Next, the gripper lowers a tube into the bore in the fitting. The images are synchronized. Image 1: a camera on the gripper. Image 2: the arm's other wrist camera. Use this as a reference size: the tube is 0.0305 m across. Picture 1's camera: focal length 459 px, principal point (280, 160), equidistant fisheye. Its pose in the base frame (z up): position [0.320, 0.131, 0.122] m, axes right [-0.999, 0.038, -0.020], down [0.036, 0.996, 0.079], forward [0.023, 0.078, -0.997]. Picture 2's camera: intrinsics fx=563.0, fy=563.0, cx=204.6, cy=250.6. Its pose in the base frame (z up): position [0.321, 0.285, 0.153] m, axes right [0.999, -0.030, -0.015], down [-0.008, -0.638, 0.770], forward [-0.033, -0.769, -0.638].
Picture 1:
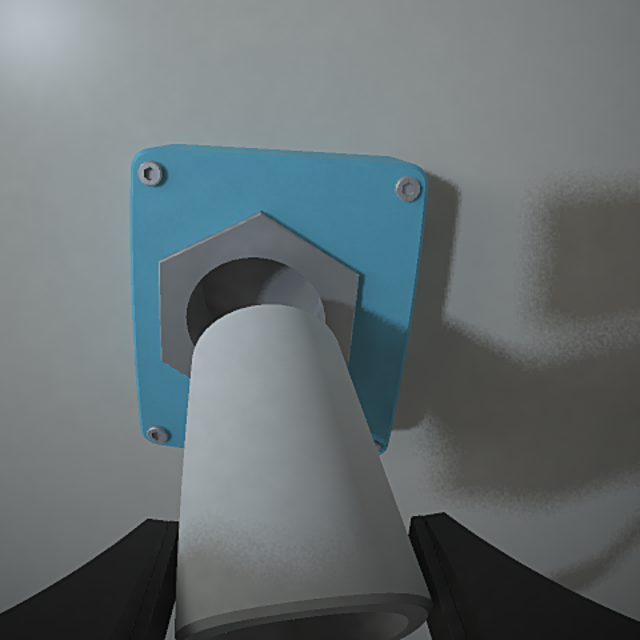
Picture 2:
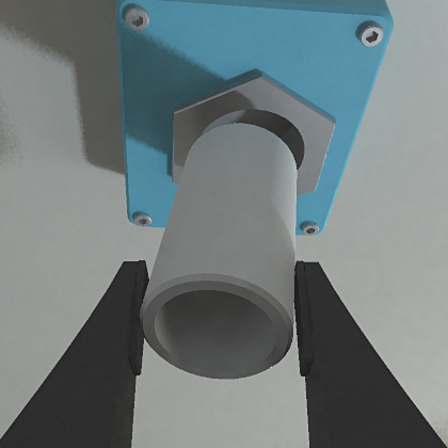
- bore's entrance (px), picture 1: (255, 323)
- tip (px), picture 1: (267, 365)
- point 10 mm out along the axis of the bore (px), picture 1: (251, 343)
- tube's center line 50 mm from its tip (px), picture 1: (299, 594)
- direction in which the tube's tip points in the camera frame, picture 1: [-0.10, -0.24, 0.96]
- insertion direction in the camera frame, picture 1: [0.02, -0.08, 1.00]
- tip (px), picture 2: (240, 174)
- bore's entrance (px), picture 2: (249, 154)
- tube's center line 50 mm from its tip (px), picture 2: (219, 305)
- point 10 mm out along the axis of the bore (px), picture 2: (250, 178)
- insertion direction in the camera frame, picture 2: [0.01, -0.77, 0.64]
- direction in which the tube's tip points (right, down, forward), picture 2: [0.13, -0.65, 0.75]
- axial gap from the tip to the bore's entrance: 12.6 mm
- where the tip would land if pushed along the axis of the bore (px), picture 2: (239, 144)
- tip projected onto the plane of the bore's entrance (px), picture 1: (269, 338)
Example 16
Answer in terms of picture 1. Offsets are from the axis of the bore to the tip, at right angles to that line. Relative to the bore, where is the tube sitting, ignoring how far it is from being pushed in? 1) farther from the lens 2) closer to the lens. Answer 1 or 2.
1
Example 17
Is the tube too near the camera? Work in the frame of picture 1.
No
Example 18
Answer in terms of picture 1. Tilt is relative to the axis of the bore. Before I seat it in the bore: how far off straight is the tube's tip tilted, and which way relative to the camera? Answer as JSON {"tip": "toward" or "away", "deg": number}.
{"tip": "toward", "deg": 9}
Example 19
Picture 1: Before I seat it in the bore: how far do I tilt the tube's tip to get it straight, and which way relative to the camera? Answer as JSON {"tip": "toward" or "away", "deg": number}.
{"tip": "away", "deg": 9}
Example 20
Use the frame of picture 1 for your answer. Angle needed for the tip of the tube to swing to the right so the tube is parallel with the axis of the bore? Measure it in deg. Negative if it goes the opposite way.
8
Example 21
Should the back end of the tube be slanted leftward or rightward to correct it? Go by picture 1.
It should be slanted leftward.
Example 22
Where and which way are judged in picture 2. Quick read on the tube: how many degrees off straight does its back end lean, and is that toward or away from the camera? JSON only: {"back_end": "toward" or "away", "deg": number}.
{"back_end": "toward", "deg": 10}
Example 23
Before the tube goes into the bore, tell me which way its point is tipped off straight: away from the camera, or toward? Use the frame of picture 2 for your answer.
Away
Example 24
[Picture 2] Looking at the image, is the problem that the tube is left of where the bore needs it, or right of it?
It's left of it.
